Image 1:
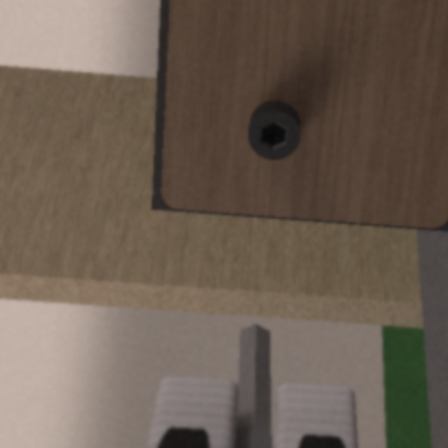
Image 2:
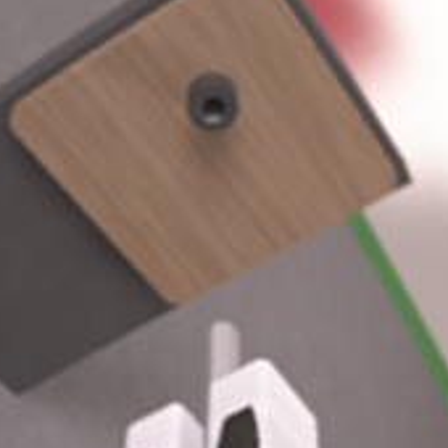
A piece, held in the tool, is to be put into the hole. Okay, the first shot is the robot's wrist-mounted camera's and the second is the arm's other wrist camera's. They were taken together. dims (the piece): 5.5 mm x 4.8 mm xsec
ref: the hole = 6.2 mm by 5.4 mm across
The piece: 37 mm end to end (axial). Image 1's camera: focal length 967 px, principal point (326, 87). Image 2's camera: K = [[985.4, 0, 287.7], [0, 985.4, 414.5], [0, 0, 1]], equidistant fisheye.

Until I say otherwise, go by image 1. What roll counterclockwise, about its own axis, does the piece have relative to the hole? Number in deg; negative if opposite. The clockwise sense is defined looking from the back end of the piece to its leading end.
1
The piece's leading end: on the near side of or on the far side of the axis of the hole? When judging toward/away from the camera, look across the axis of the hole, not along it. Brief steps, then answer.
Image 1: leading end at (254, 337), hole at (274, 135)
Image 2: leading end at (221, 332), hole at (212, 109)
Let g be the gap along the axis, d the offset away from image 1's camera, and s the offset to the right in image 1
s ≈ -0.7 mm
In image 1 it looks 32.2 mm out along the axis: 0.36 g + 0.93 d = 32.2
In image 2 it looks 38.4 mm out along the axis: 0.46 g - 0.76 d + 0.46 s = 38.4
Solving: g = 86.2 mm, d = 1.2 mm
Answer: far side
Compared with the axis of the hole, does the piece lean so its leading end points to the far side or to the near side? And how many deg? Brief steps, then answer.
Leading end at (254, 337)
20 mm back along its center line: (253, 418)
If it were straight, that would be at (248, 417)
The difference has a component of 1.6 px to the far side
At about 6.03 px/mm, that's 1.6 / 6.03 = 0.3 mm
Its back end leans asin(0.3 / 20) = 1° that way, so its leading end points to the near side
Answer: near side, 1°
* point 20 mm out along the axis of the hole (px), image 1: (271, 167)
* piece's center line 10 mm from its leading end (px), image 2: (221, 372)
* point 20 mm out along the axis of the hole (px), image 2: (214, 149)
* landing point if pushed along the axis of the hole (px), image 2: (212, 104)
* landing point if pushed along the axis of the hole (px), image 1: (270, 140)
